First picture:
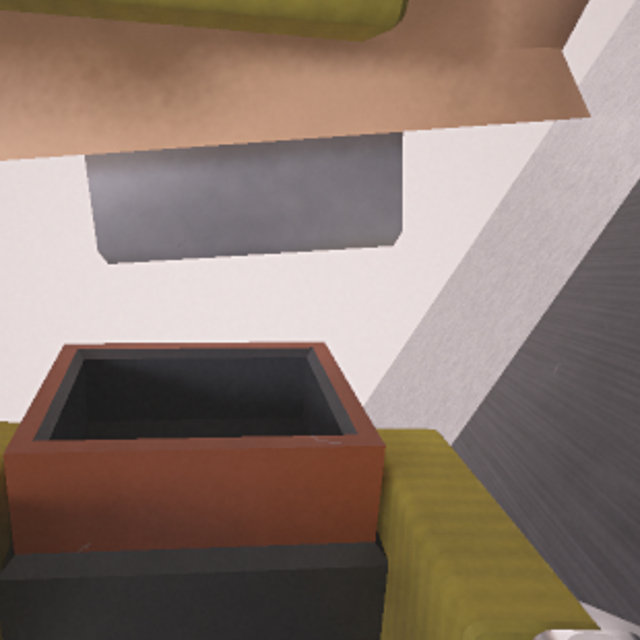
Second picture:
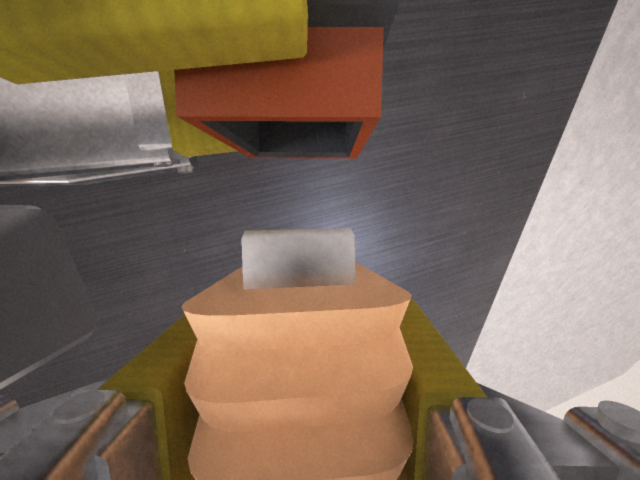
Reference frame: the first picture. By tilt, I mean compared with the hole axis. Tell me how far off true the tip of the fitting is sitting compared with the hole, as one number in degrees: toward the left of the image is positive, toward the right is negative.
-5°
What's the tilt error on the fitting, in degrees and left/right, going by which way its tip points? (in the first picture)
5° right
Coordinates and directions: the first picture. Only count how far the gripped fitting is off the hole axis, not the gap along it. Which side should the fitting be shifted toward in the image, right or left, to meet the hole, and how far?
Left, 5.5 mm
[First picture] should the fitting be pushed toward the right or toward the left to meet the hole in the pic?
toward the left
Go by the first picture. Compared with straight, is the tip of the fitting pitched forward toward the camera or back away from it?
The tip is pitched forward toward the camera.
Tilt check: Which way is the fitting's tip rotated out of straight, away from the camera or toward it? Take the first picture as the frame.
The tip is rotated 2° toward the camera.
